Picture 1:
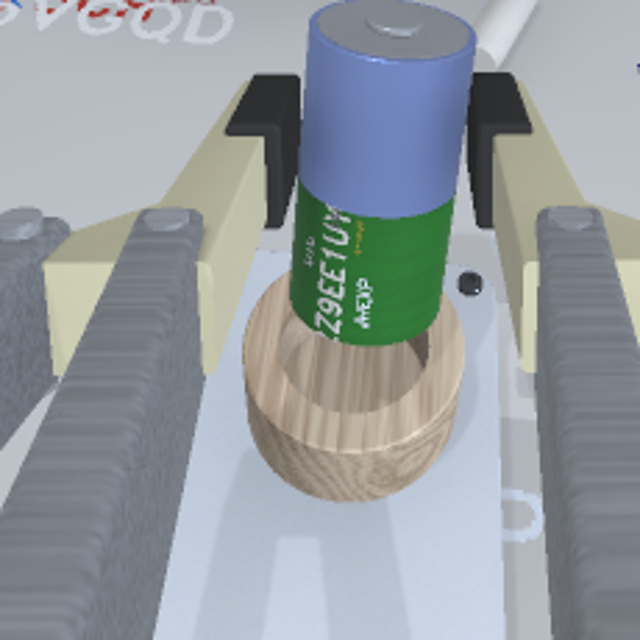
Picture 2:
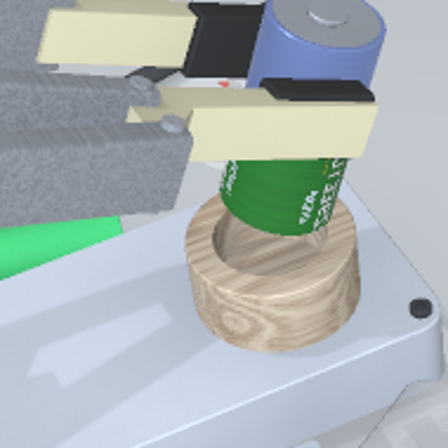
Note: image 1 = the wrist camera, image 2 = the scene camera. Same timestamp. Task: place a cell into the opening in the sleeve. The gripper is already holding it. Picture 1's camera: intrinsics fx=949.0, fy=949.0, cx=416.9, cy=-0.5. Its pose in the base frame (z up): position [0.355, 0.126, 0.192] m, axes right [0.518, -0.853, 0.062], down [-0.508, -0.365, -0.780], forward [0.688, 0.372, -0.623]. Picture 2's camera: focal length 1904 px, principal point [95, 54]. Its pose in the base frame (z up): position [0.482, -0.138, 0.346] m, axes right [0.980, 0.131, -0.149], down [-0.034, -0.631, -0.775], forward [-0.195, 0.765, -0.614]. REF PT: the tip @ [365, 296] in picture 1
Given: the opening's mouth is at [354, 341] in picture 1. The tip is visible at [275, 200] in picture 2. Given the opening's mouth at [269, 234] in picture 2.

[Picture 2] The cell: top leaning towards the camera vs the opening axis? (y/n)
no

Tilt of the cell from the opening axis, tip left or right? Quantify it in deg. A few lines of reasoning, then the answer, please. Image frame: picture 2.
Tip at [275, 200]
50 mm back along its center line: [326, 15]
If it were straight, that would be at [253, 26]
The difference has a component of 74.1 px right
At about 4.77 px/mm, that's 74.1 / 4.77 = 15.5 mm
Its top leans asin(15.5 / 50) = 18° that way, so its tip points left
Answer: left, 18 degrees

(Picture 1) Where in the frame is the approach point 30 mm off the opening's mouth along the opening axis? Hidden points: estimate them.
[358, 235]

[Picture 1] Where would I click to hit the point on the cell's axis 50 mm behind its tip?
[393, 26]

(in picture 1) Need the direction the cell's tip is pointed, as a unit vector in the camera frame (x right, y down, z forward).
[-0.11, 0.93, 0.34]

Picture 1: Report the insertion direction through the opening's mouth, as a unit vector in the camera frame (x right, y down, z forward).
[-0.06, 0.78, 0.62]

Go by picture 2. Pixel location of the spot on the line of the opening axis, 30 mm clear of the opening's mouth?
[257, 136]

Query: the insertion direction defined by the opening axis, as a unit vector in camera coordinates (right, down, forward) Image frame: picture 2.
[0.15, 0.78, 0.61]

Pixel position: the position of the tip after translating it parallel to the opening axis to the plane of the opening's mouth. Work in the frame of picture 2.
[279, 235]

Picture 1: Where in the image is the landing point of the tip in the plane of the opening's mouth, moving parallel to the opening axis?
[363, 332]

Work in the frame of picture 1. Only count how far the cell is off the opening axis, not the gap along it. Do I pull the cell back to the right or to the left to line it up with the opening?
left

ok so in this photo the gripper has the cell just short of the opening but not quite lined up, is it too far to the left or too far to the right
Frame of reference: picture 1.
too far to the right

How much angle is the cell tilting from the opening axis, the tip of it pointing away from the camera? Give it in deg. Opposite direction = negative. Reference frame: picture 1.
-18

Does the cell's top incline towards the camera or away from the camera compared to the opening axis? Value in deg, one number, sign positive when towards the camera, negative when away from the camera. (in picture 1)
-18

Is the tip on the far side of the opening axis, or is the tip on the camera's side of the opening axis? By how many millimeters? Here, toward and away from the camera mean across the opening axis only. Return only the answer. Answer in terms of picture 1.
far side, 1.9 mm
